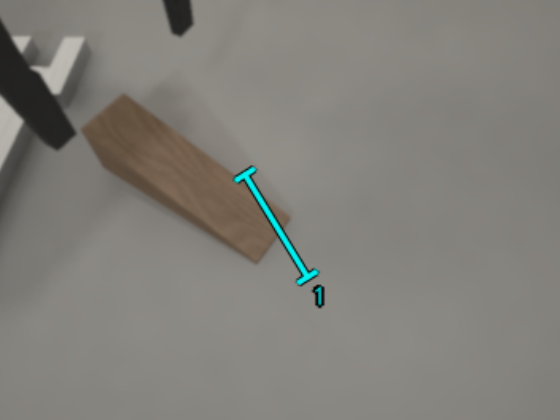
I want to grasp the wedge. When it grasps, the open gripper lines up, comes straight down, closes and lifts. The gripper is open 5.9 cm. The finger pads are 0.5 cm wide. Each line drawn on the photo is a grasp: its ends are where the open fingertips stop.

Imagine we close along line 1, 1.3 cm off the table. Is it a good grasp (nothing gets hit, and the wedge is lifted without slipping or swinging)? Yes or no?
No
